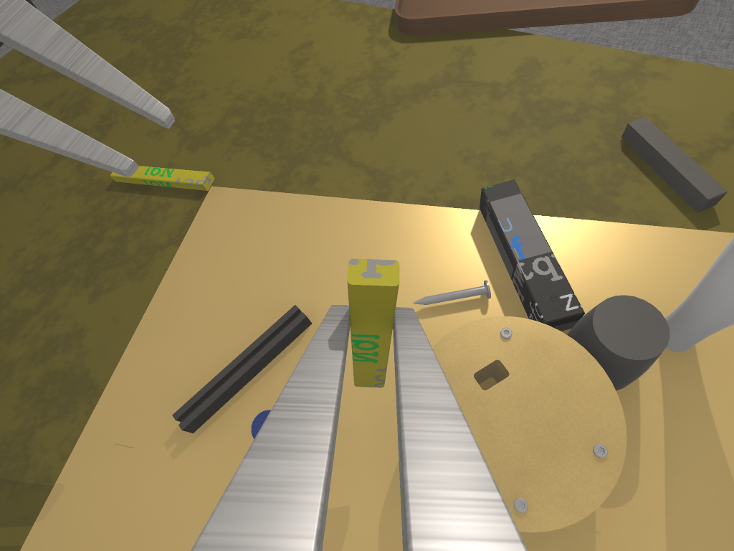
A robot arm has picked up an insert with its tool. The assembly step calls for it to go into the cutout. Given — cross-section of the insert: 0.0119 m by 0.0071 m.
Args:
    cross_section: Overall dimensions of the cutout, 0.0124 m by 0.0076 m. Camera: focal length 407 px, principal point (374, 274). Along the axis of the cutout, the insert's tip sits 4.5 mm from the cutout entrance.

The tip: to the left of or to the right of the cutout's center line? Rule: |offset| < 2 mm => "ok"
left
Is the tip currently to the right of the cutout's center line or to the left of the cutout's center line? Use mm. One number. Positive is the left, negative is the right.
47.2
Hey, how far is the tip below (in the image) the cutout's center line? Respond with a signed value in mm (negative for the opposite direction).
0.5
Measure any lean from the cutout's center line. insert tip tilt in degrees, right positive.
-10
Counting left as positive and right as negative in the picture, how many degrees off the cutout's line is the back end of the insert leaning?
-10°
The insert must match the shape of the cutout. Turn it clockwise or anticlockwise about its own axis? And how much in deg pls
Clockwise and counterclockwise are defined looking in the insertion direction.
31 degrees anticlockwise
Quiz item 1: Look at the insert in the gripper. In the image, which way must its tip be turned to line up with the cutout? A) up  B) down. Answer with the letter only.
A
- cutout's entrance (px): (491, 374)
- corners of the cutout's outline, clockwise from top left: (472, 374), (498, 358), (510, 374), (484, 391)
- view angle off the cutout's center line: 16 degrees
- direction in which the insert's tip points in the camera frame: [-0.02, 0.53, 0.85]
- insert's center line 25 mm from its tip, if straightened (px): (357, 359)
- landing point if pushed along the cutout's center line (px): (371, 381)
